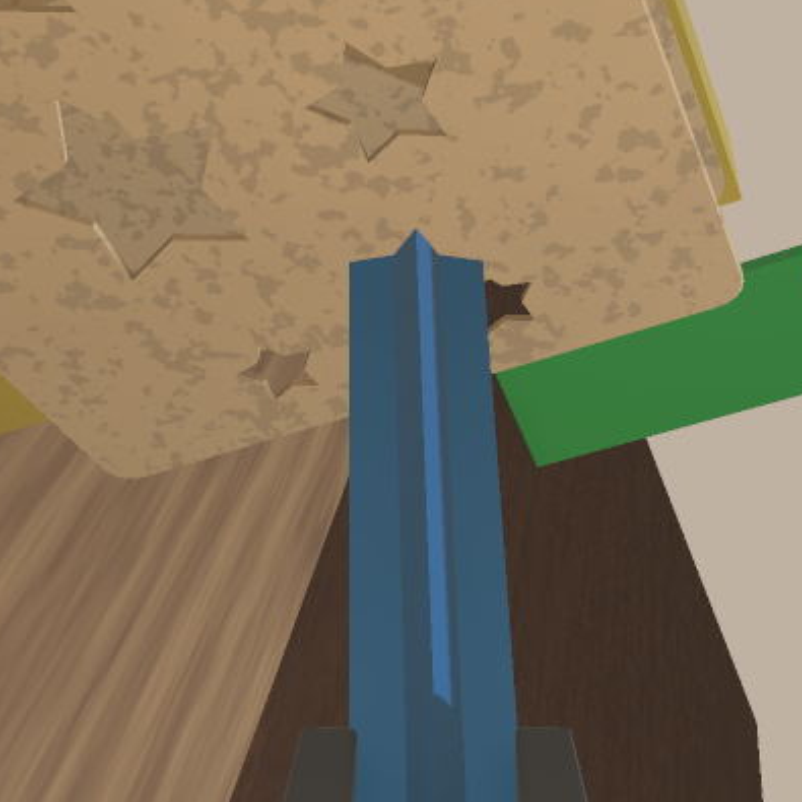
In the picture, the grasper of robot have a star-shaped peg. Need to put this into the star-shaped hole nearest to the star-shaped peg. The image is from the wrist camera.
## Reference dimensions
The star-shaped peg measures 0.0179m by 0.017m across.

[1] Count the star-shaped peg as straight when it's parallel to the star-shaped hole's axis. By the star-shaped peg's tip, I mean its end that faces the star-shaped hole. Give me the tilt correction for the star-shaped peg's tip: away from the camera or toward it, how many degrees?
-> Away from the camera, 5.5°

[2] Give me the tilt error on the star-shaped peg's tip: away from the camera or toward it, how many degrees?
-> Toward the camera, 5.5°

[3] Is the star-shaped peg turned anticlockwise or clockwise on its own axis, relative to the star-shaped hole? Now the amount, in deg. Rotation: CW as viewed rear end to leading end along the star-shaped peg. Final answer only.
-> 25.1° clockwise

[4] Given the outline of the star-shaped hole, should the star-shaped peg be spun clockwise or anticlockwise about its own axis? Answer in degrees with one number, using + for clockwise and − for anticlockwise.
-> -25.1

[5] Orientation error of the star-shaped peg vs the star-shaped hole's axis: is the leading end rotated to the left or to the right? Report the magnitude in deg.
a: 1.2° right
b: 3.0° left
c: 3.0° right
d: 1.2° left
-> b
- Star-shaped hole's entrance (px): [380, 103]
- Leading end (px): [416, 269]
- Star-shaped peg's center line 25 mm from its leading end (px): [421, 419]
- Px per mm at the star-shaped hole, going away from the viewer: 5.5
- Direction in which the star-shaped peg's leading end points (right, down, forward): [-0.08, -0.84, 0.53]
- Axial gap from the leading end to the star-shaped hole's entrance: 37.4 mm
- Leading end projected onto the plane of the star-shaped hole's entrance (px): [420, 103]
